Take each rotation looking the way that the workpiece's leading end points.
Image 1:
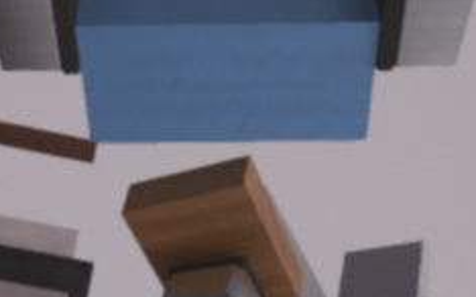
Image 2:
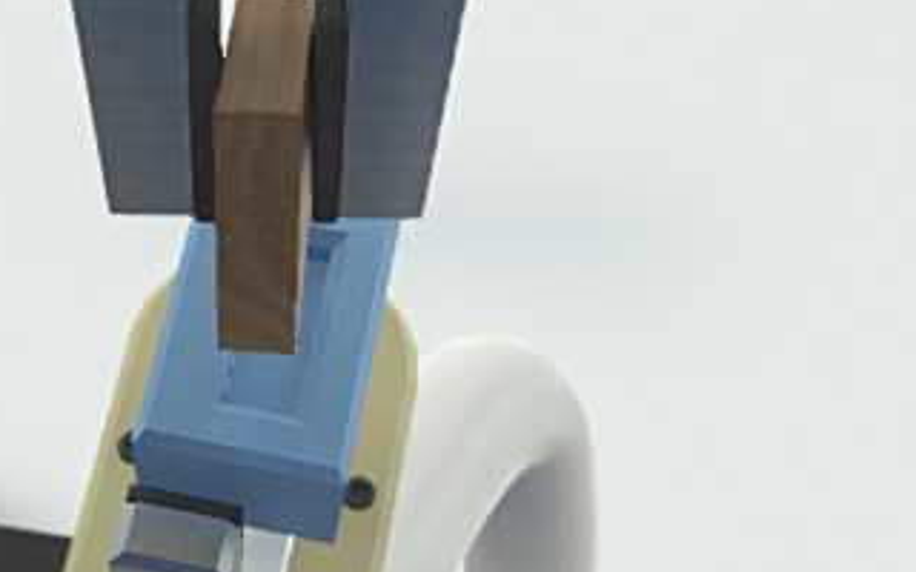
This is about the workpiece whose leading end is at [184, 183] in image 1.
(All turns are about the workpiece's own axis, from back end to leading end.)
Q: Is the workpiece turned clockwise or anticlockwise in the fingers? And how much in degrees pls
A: 4.3 deg clockwise
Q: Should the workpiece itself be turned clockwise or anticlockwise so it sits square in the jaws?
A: Anticlockwise
